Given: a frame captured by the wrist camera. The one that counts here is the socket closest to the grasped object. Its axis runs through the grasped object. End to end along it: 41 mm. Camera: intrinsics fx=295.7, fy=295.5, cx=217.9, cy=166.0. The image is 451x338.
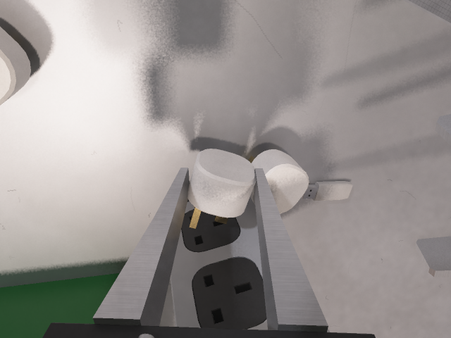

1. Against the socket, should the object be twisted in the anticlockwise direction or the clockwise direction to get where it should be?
anticlockwise
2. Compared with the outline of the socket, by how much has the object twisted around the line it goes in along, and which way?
Clockwise, 16°.
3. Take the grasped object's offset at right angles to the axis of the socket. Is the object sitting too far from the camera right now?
No
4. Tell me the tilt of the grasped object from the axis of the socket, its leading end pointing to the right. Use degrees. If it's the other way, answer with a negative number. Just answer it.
-25
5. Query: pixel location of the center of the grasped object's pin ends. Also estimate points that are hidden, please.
[209, 218]
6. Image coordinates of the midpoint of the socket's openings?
[209, 225]
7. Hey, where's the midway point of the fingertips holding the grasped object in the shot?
[221, 179]
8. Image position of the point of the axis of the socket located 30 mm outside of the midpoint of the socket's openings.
[201, 191]
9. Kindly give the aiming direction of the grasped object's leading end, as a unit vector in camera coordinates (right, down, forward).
[-0.27, 0.86, 0.44]
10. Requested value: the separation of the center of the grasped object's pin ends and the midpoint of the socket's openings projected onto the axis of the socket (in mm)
13.7
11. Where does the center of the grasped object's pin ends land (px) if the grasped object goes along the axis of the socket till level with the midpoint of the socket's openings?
[212, 233]
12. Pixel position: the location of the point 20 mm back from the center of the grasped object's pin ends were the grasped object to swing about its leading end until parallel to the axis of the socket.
[203, 194]
